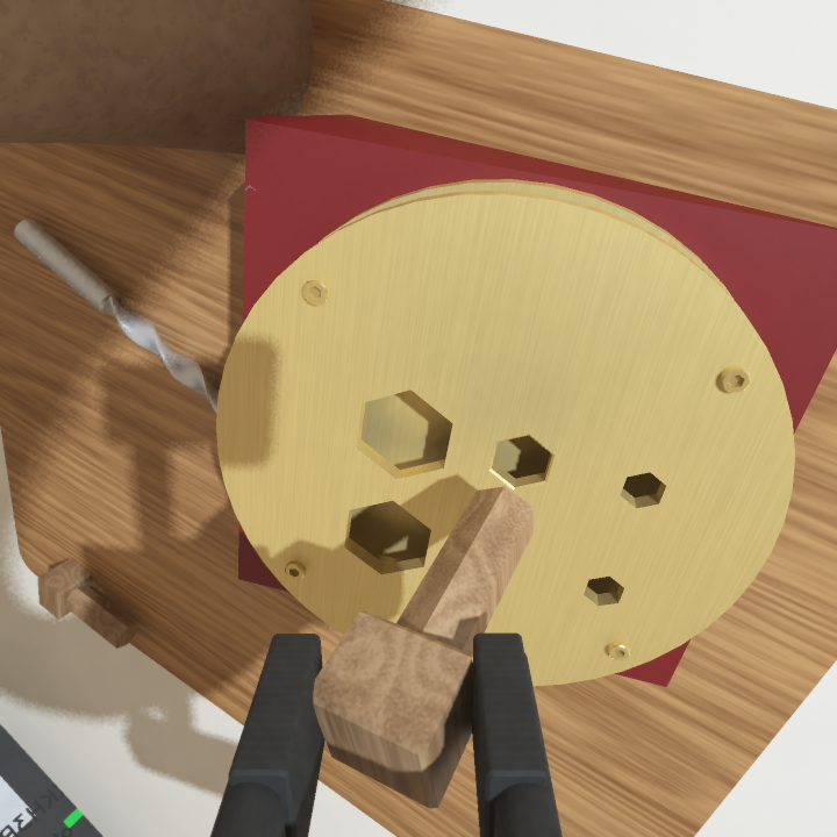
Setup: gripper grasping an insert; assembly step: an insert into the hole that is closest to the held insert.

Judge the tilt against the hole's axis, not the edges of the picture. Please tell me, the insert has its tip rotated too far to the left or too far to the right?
Too far to the right.
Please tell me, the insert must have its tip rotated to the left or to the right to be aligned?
To the left.
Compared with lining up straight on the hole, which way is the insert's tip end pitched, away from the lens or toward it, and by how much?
Toward the lens, 13°
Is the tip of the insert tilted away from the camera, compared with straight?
No
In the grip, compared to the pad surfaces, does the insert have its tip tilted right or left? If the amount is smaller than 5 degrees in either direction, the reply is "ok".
Right
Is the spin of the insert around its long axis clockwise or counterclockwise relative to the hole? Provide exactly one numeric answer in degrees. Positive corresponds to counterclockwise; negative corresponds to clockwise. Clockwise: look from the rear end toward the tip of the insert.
10
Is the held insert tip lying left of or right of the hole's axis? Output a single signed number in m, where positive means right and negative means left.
-0.0024
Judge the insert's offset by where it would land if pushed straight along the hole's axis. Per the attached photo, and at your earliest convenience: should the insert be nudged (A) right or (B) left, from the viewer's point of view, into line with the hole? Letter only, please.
A
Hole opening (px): [521, 463]
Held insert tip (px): [504, 511]
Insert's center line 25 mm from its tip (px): [453, 605]
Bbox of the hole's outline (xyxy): [491, 437, 551, 487]
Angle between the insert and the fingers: 33 degrees
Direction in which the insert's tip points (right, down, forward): [0.46, -0.59, 0.66]
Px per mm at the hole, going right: 4.4
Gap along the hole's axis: 0.0199 m
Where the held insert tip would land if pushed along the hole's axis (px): [511, 460]
